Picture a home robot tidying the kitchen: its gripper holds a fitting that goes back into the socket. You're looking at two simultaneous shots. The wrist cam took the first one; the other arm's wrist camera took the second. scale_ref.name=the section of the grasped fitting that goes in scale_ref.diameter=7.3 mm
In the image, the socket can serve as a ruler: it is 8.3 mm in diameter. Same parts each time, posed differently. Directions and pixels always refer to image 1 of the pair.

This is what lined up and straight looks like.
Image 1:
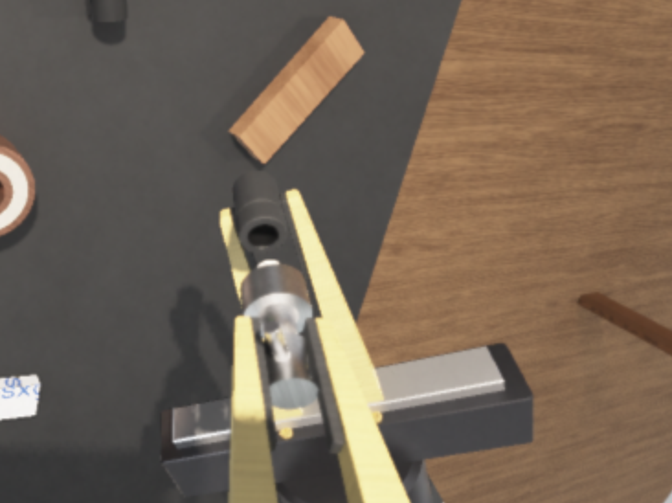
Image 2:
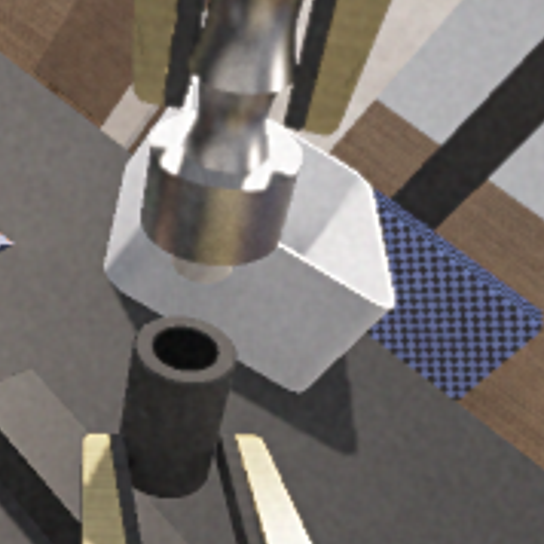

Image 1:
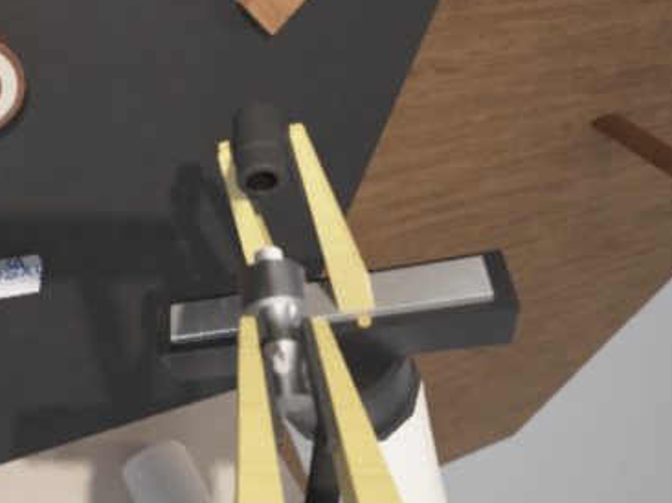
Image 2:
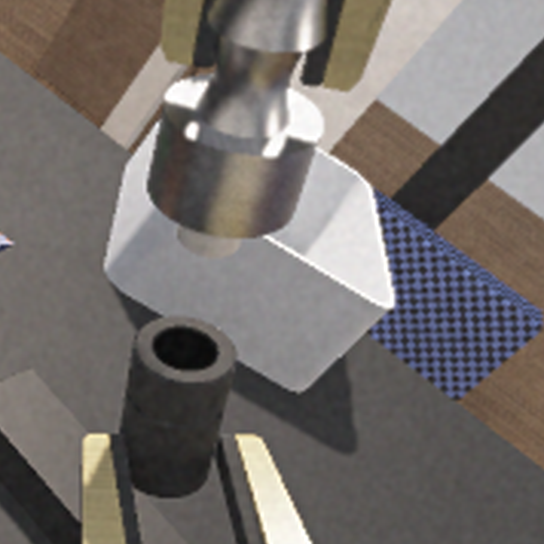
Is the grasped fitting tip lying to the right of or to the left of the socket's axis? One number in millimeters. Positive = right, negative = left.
-0.3

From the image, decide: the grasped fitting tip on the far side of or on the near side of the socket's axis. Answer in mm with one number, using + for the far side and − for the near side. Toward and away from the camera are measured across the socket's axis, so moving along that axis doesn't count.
3.7

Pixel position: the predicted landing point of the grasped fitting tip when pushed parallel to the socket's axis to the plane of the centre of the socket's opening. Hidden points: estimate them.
(261, 190)
